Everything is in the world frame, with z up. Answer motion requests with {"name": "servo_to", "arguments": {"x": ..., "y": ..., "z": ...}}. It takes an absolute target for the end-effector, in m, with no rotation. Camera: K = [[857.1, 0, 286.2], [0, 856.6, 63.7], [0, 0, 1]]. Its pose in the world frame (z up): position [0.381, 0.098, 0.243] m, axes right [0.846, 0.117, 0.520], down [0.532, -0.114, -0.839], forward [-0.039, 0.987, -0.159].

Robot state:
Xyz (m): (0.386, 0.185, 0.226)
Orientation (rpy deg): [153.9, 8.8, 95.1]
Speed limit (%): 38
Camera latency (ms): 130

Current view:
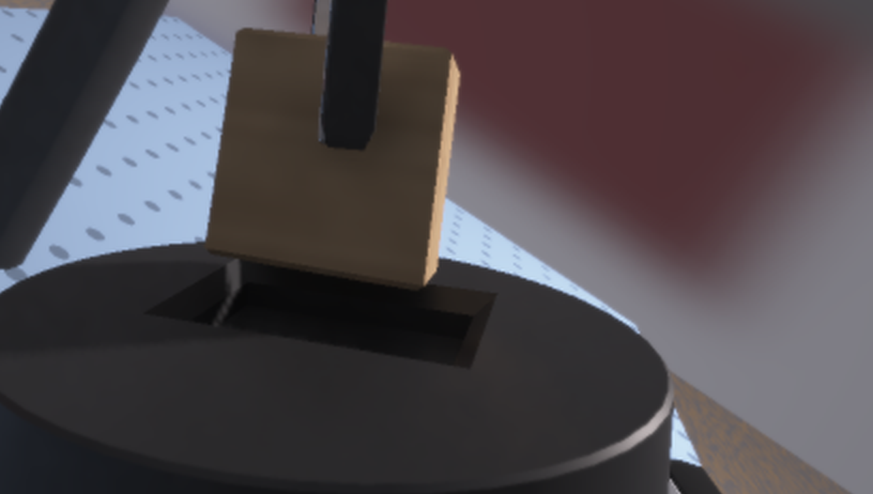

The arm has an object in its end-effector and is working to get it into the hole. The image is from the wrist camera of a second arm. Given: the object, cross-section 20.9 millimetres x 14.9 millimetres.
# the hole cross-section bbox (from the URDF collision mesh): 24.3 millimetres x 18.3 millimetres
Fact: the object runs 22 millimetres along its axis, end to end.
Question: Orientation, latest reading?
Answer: [153.9, 8.8, 95.1]
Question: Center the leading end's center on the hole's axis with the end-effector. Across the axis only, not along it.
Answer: {"name": "servo_to", "arguments": {"x": 0.387, "y": 0.180, "z": 0.227}}
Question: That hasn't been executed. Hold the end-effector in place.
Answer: {"name": "servo_to", "arguments": {"x": 0.386, "y": 0.185, "z": 0.226}}
